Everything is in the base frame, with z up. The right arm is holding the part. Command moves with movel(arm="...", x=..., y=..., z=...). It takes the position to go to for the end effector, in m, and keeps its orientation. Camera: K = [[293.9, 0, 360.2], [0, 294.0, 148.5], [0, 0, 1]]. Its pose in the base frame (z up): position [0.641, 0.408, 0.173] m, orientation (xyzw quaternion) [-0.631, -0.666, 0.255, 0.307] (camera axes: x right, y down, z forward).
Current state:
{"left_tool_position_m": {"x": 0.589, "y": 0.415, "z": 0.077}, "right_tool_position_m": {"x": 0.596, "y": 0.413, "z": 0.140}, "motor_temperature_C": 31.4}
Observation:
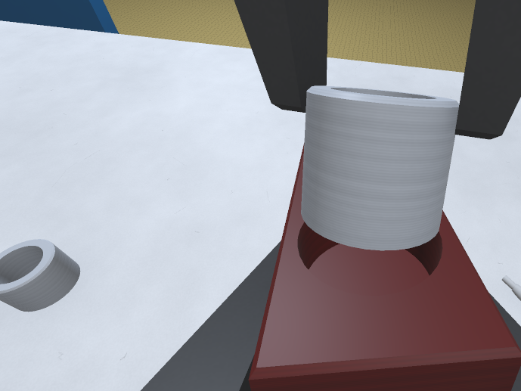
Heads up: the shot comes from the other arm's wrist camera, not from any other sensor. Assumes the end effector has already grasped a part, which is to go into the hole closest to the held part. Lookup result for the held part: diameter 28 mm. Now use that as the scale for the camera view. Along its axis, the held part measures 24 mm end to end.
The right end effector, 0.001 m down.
movel(arm="right", x=0.596, y=0.413, z=0.139)
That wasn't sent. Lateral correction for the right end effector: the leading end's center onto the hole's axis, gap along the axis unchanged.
movel(arm="right", x=0.596, y=0.413, z=0.140)
